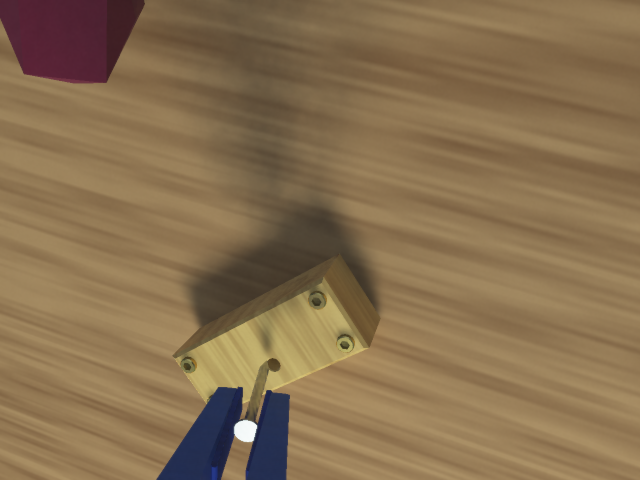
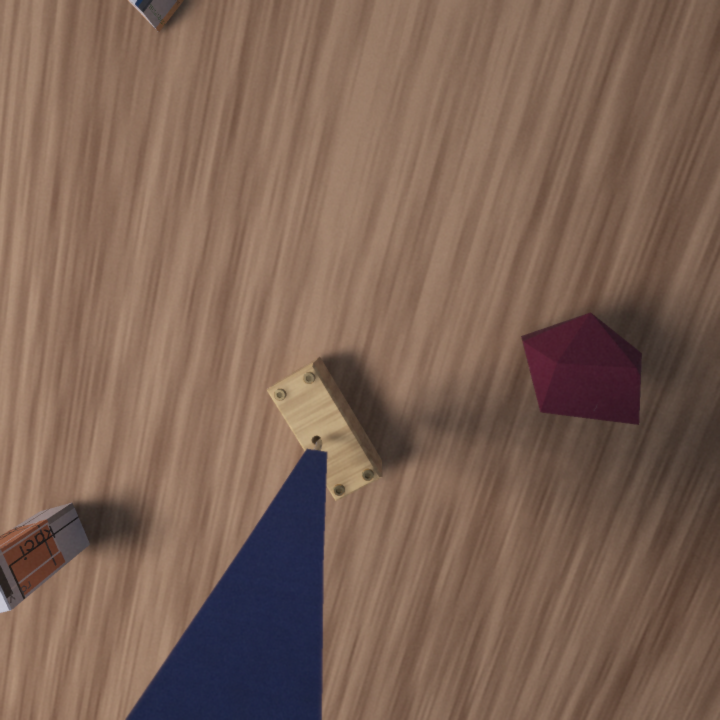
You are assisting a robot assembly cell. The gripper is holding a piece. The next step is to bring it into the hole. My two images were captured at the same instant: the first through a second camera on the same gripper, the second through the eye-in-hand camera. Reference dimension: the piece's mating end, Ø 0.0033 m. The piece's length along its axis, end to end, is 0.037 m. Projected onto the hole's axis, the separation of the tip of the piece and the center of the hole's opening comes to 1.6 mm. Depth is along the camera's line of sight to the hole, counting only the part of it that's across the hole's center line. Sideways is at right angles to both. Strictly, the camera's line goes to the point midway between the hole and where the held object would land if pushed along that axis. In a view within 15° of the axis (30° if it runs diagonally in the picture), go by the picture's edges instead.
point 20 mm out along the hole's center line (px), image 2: [310, 455]

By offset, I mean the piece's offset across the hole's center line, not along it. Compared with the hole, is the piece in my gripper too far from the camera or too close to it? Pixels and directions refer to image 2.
It's too close to the camera.
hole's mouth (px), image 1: [273, 364]
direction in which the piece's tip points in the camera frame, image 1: [0.07, -0.35, 0.94]
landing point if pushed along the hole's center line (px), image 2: [321, 437]
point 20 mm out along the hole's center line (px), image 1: [251, 397]
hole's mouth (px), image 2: [316, 440]
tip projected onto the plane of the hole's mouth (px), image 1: [268, 358]

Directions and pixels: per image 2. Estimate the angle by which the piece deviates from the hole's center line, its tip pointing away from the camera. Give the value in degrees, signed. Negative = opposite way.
-11
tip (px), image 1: [266, 361]
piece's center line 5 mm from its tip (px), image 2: [319, 443]
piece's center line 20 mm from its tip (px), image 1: [256, 395]
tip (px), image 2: [320, 438]

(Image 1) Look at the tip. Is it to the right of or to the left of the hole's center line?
left
